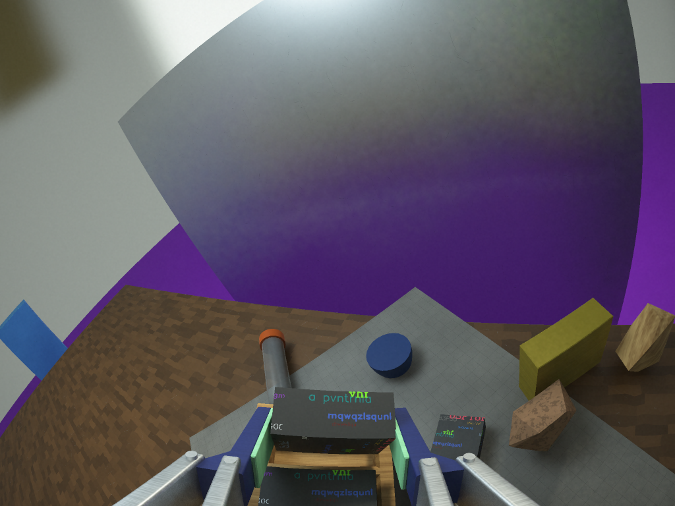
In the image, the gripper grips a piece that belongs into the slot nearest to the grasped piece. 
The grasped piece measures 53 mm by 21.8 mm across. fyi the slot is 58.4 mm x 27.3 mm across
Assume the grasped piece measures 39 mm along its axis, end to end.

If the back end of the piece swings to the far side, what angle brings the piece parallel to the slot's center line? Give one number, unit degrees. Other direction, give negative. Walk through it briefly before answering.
Leading end at (327, 434)
30 mm back along its center line: (332, 419)
If it were straight, that would be at (326, 407)
The difference has a component of 11.7 px to the near side
At about 1.86 px/mm, that's 11.7 / 1.86 = 6.3 mm
Its back end leans asin(6.3 / 30) = 12° that way, so its leading end points to the far side
So: 12

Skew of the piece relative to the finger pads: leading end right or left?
Left

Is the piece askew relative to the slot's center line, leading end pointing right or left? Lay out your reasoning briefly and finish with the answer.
Leading end at (327, 434)
30 mm back along its center line: (332, 419)
If it were straight, that would be at (326, 407)
The difference has a component of 5.4 px right
At about 2.2 px/mm, that's 5.4 / 2.2 = 2.5 mm
Its back end leans asin(2.5 / 30) = 5° that way, so its leading end points left
So: Left

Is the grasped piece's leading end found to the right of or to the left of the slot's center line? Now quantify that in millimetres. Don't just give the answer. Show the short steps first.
Leading end at (327, 434), slot at (322, 443)
Gap along the axis ≈ 12.2 mm
Pushed straight in, it lands at (328, 443)
Its miss has a component of 5.8 px right
Scale that way ≈ 1.79 px/mm
Offset = 5.8 / 1.79 = 3.2 mm
So: Right, 3.2 mm

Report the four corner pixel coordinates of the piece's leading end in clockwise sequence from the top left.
(279, 412), (376, 416), (377, 454), (276, 450)

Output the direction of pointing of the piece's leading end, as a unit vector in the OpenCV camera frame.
[-0.10, 0.69, 0.71]

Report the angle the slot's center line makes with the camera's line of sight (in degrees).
24°

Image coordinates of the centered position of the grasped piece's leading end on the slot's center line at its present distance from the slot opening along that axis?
(321, 434)

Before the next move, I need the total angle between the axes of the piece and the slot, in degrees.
13°
